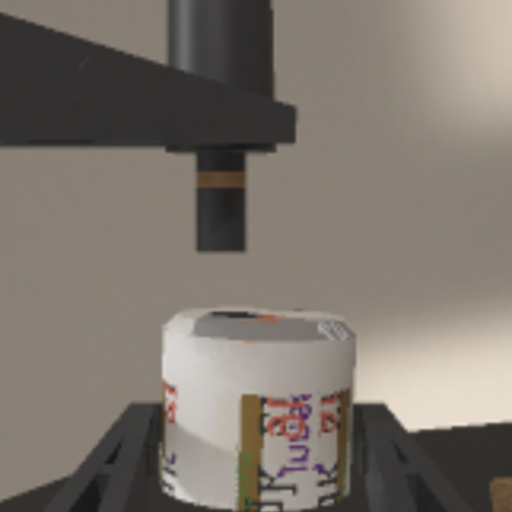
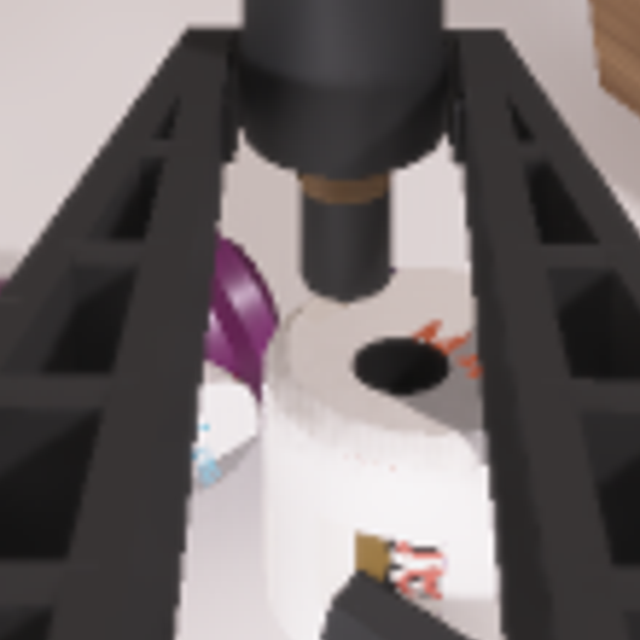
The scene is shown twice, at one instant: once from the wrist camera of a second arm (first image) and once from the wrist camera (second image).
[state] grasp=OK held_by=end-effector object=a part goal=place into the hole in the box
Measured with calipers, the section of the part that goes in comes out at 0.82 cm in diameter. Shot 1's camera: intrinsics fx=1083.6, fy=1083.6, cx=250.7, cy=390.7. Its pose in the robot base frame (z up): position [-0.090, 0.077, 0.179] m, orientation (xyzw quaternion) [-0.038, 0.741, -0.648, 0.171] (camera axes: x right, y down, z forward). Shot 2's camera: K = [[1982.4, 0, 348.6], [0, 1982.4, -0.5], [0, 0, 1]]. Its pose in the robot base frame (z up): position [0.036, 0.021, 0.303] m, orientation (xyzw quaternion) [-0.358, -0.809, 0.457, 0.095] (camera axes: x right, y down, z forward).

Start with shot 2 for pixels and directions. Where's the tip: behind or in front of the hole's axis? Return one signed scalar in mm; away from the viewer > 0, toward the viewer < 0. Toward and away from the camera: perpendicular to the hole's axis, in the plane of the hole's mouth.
0.0

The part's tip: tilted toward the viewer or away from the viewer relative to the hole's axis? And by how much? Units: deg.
away, 2 deg

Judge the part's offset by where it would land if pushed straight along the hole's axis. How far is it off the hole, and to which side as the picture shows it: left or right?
5.0 mm to the left

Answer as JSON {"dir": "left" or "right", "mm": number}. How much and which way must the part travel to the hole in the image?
{"dir": "right", "mm": 5.0}

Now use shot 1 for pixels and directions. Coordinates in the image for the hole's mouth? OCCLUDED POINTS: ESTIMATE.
[235, 314]

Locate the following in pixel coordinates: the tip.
[221, 252]

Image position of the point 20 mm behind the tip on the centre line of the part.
[220, 124]

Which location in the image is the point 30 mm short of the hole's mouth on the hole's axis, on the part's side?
[240, 119]

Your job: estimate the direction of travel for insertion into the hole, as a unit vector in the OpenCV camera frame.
[-0.03, 0.98, 0.17]

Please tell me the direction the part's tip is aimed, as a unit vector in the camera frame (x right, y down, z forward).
[0.00, 0.99, 0.17]

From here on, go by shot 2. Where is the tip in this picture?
[346, 276]

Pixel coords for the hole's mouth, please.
[400, 365]

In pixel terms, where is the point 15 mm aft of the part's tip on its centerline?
[344, 130]

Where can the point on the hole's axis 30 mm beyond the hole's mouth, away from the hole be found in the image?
[408, 72]

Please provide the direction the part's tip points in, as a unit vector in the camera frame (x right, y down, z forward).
[0.01, 0.89, 0.45]

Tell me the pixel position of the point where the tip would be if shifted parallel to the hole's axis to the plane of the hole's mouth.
[345, 364]

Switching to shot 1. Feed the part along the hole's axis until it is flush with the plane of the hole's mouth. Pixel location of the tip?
[219, 311]
